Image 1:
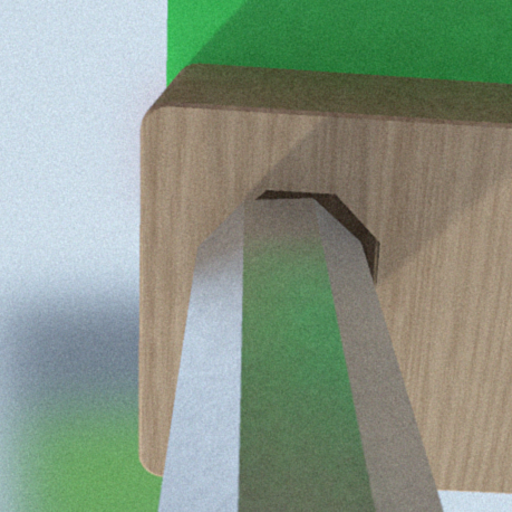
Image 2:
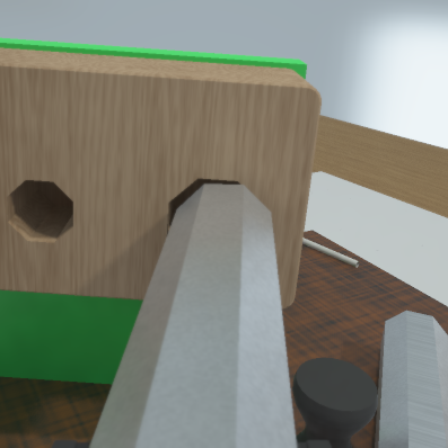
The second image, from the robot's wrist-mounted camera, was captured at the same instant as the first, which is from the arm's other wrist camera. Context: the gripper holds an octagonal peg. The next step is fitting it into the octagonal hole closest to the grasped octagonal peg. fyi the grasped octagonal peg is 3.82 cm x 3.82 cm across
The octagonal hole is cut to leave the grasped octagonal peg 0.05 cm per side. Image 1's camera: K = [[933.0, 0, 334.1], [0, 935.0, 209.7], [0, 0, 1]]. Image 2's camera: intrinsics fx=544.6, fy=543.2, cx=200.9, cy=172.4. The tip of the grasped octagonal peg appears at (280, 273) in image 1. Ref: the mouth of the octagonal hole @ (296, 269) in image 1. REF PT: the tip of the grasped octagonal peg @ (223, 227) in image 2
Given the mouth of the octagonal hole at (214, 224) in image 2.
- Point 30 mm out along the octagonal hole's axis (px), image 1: (293, 322)
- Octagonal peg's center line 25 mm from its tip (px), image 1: (283, 319)
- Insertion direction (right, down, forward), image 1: [-0.02, -0.31, 0.95]
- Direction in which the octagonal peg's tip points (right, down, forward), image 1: [-0.08, -0.33, 0.94]
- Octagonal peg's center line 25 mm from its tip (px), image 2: (220, 253)
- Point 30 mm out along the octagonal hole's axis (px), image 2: (214, 256)
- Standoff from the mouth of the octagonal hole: 3 mm
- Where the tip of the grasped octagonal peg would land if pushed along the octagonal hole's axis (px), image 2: (223, 224)
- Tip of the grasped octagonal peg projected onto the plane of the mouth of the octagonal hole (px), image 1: (280, 269)

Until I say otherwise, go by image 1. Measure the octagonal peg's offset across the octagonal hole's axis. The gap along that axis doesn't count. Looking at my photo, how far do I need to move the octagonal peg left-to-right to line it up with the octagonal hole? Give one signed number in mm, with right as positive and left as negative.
+4 mm

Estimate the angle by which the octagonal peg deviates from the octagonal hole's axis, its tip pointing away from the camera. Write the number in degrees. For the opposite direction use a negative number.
-1

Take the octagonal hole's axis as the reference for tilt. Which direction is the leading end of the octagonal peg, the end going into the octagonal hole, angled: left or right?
left

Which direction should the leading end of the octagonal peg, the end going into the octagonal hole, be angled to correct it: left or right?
right
